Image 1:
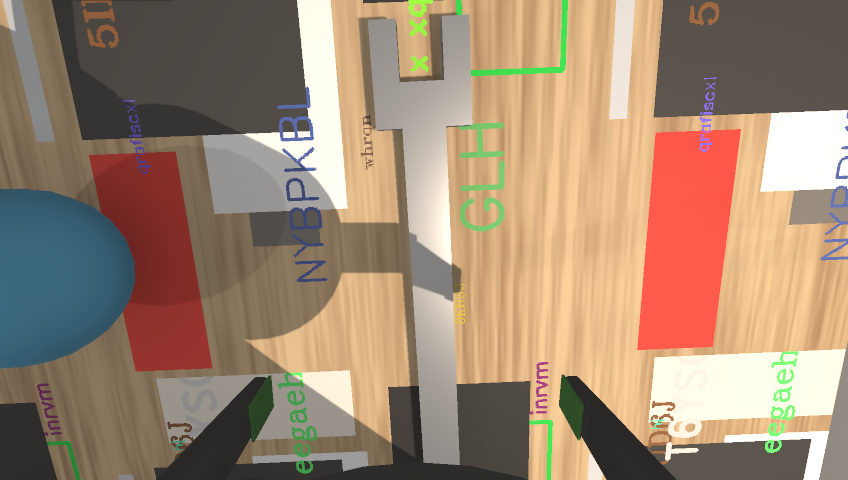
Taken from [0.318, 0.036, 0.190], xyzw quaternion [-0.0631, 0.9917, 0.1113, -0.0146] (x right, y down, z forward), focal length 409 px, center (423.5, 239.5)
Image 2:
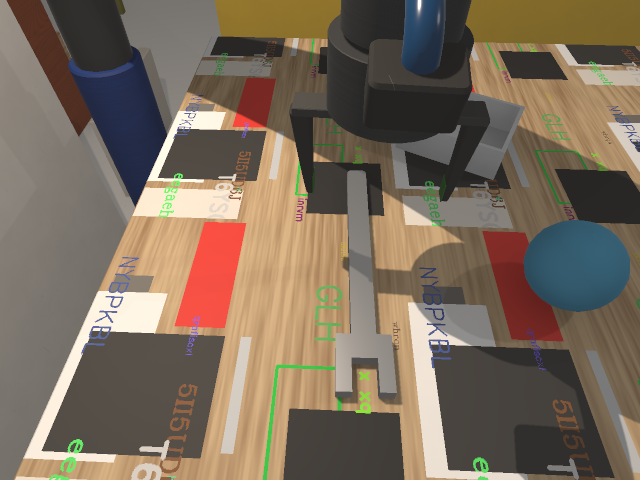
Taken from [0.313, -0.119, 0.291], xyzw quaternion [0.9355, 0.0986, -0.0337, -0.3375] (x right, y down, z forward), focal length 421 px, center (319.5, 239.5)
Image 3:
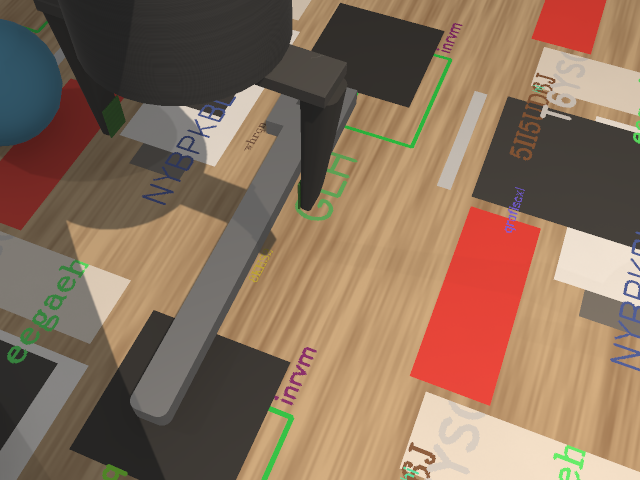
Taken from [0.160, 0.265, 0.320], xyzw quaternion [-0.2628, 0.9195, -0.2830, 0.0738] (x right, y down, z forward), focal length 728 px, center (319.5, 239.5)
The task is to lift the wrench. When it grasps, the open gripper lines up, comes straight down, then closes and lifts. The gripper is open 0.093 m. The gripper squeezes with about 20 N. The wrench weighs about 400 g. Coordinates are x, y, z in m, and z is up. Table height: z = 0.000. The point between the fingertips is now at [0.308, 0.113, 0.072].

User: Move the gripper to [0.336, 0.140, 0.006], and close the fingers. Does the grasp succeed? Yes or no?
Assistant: No

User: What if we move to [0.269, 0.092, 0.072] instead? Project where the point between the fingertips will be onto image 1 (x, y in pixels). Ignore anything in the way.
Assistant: [548, 345]
